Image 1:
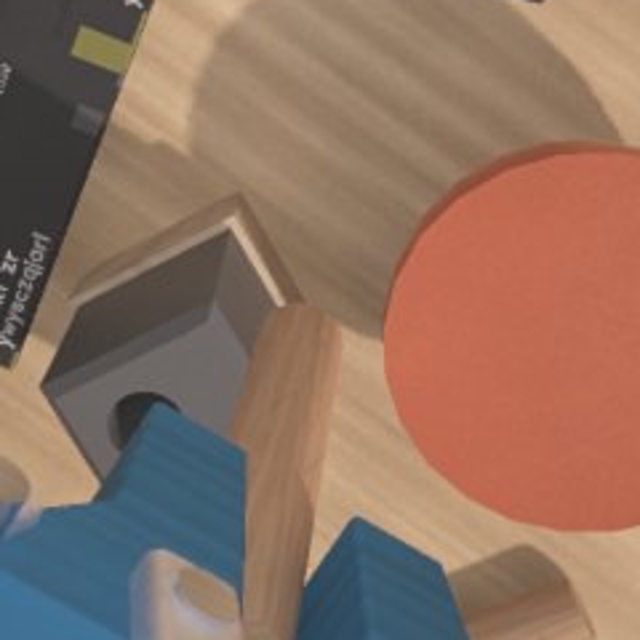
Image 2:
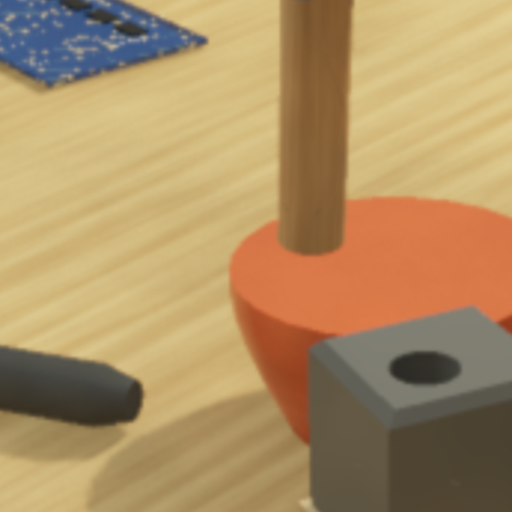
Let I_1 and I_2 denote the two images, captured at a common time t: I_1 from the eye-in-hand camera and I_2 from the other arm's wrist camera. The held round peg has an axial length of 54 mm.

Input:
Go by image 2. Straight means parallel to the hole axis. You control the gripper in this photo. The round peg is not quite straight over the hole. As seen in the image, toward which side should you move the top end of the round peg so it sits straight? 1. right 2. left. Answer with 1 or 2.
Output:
2
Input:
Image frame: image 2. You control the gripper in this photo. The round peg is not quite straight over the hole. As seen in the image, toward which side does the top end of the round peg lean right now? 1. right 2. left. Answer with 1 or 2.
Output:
1
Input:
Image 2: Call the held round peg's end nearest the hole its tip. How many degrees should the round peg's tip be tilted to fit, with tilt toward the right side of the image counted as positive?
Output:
2°
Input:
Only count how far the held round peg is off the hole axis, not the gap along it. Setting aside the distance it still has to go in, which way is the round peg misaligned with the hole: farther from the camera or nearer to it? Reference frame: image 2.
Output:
Farther
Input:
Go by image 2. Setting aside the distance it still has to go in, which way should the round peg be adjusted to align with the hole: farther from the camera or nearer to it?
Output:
Nearer
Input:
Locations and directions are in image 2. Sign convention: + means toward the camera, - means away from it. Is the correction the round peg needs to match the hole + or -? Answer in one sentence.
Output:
The correction is +.
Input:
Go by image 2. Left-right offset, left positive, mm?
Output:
16.5 mm
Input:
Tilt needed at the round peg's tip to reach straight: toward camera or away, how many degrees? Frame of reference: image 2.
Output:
Toward, 5°
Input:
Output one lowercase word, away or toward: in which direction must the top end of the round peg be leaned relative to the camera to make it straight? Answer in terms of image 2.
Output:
away
